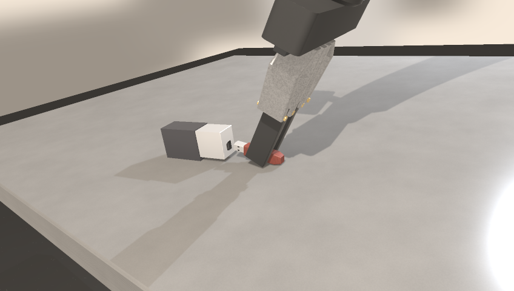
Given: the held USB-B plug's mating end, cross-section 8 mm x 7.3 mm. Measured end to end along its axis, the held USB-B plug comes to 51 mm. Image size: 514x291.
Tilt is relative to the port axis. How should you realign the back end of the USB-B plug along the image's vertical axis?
Tilt it up
